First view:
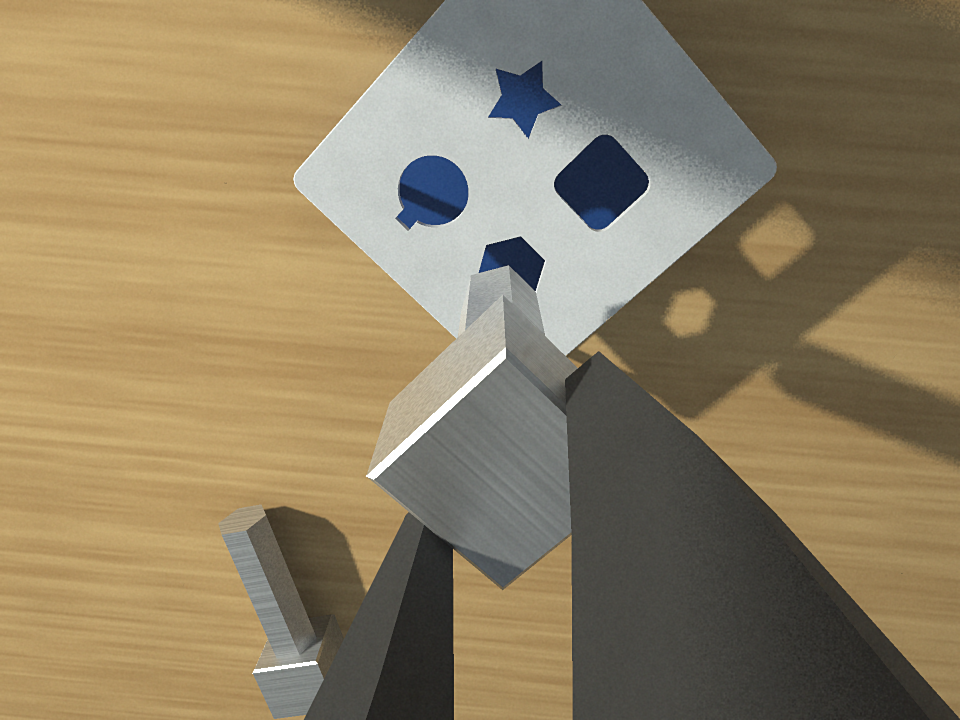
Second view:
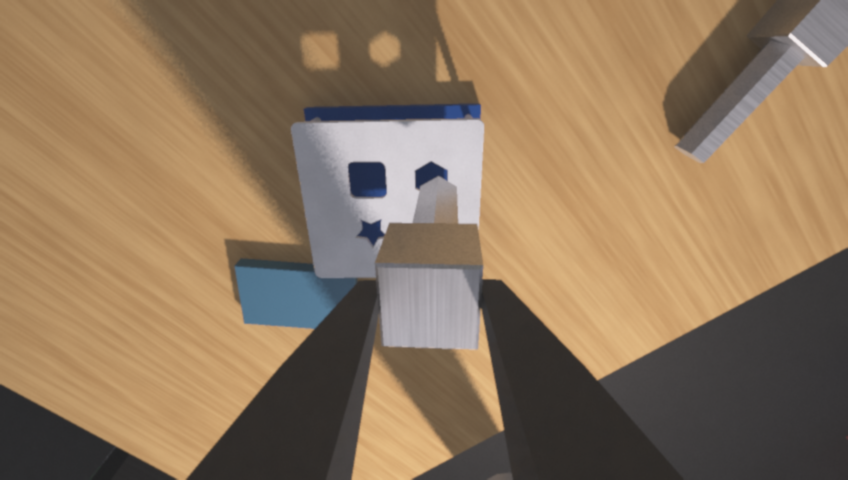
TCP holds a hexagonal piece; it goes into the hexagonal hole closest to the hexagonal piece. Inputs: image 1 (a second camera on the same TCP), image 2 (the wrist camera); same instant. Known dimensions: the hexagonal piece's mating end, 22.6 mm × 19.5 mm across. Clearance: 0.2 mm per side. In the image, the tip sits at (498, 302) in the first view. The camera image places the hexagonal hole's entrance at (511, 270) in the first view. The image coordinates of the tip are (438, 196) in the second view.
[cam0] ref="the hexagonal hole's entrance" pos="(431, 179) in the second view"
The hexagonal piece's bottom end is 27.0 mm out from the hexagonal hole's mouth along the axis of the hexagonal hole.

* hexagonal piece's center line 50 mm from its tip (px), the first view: (500, 363)
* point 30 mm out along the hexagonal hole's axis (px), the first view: (509, 298)
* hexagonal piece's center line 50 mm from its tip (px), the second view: (435, 236)
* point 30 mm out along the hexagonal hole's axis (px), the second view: (431, 196)
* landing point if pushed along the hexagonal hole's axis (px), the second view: (437, 180)
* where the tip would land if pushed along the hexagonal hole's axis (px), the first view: (501, 275)
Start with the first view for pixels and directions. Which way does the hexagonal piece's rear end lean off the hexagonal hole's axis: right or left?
right
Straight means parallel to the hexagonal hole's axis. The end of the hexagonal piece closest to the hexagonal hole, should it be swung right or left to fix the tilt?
It should be swung right.
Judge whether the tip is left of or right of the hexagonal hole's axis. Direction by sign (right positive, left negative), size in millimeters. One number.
-3
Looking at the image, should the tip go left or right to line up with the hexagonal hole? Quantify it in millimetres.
right, 3 mm
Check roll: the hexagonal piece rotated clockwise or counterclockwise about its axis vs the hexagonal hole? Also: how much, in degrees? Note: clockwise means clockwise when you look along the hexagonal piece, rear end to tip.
0 deg
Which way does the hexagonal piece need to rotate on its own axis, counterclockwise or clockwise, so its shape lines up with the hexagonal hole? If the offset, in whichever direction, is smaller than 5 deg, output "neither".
neither
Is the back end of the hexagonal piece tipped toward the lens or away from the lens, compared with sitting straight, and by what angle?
Toward the lens, 2°
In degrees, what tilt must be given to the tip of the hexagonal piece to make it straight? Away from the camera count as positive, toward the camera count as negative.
-2°
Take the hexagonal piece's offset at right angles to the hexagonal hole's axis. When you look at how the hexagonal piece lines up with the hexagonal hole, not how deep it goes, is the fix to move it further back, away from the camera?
No
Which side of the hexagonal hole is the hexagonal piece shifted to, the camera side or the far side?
The far side, 2 mm.
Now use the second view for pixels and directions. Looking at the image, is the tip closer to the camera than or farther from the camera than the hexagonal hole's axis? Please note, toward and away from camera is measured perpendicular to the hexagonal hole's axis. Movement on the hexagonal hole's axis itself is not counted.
farther
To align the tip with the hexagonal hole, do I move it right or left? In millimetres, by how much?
left, 4 mm
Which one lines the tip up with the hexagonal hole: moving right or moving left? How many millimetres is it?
left, 4 mm
